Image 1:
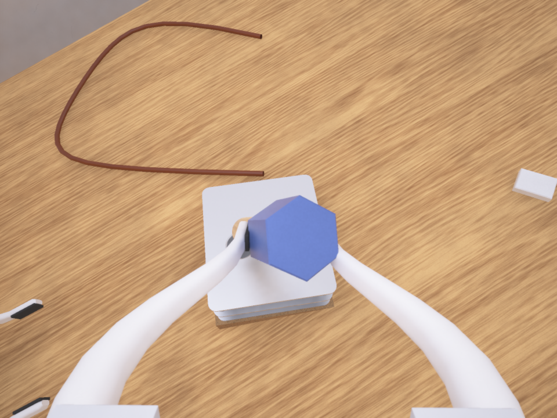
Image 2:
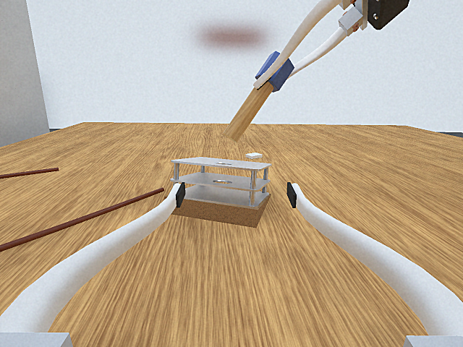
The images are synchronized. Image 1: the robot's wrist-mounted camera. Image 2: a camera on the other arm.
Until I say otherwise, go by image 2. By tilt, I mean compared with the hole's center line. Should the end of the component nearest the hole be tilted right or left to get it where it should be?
right
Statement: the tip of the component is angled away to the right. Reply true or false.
false
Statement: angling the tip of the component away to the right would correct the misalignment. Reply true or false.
true
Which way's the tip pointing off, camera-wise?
Toward the camera.
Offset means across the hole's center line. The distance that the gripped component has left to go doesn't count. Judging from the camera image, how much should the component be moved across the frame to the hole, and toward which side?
4.2 mm toward the left
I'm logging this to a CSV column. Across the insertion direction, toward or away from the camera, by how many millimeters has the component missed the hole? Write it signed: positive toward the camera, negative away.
-4.9
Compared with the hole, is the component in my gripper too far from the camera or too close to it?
It's too far from the camera.
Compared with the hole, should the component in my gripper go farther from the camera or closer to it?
It should go closer to the camera.
